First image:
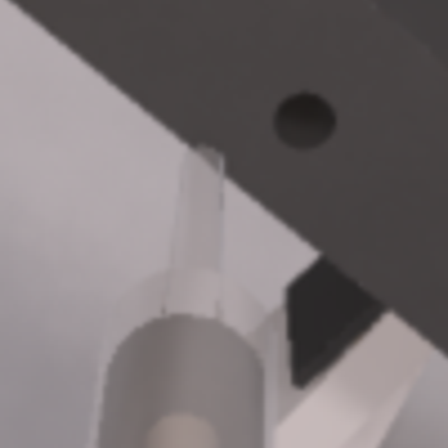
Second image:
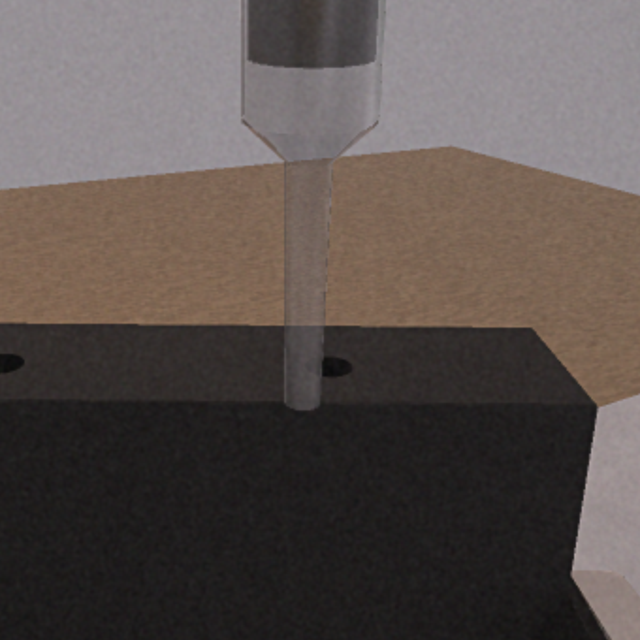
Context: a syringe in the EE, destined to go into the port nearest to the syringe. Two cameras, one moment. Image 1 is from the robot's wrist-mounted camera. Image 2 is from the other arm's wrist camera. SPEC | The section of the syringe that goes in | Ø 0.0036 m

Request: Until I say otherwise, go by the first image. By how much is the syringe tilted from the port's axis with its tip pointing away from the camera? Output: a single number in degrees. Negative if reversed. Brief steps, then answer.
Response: Tip at x=203, y=165
30 mm back along its center line: x=184, y=413
If it were straight, that would be at x=206, y=405
The difference has a component of 6.7 px away from the camera
At about 16.19 px/mm, that's 6.7 / 16.19 = 0.4 mm
Its rear end leans asin(0.4 / 30) = 1° that way, so its tip points towards the camera
Answer: -1
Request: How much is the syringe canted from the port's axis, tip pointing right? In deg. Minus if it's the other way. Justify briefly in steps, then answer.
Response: Tip at x=203, y=165
30 mm back along its center line: x=184, y=413
If it were straight, that would be at x=206, y=405
The difference has a component of 22.3 px left
At about 18.53 px/mm, that's 22.3 / 18.53 = 1.2 mm
Its rear end leans asin(1.2 / 30) = 2° that way, so its tip points right
Answer: 2
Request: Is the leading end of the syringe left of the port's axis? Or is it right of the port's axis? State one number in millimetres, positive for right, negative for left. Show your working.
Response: Tip at x=203, y=165, port at x=304, y=121
Gap along the axis ≈ 0.2 mm
Pushed straight in, it lands at x=203, y=164
Its miss has a component of 104.3 px left
Scale that way ≈ 14.92 px/mm
Offset = 104.3 / 14.92 = 7.0 mm
Answer: -7.0
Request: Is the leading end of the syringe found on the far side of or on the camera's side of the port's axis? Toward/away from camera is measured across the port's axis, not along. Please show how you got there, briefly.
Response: The first image: tip at x=203, y=165, port at x=304, y=121
The second image: tip at x=302, y=401, port at x=328, y=366
Let g be the gap along the axis, d the offset away from the first image's camera, and s the offset to the right in the first image
s ≈ -7.0 mm
In the first image it looks 2.2 mm out along the axis: 0.41 g + 0.91 d + 0.05 s = 2.2
In the second image it looks -2.9 mm out along the axis: 0.9 g - 0.25 d + 0.35 s = -2.9
Solving: g = 0.2 mm, d = 2.7 mm
Answer: far side
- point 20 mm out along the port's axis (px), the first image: x=322, y=263
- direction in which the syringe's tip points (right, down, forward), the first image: [0.07, -0.34, 0.94]
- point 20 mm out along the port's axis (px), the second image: x=340, y=140
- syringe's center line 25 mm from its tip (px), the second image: x=310, y=88
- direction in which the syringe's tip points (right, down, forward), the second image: [0.01, 0.94, 0.35]
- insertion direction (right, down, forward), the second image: [-0.01, 0.95, 0.32]
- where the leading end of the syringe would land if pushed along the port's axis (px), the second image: x=302, y=403
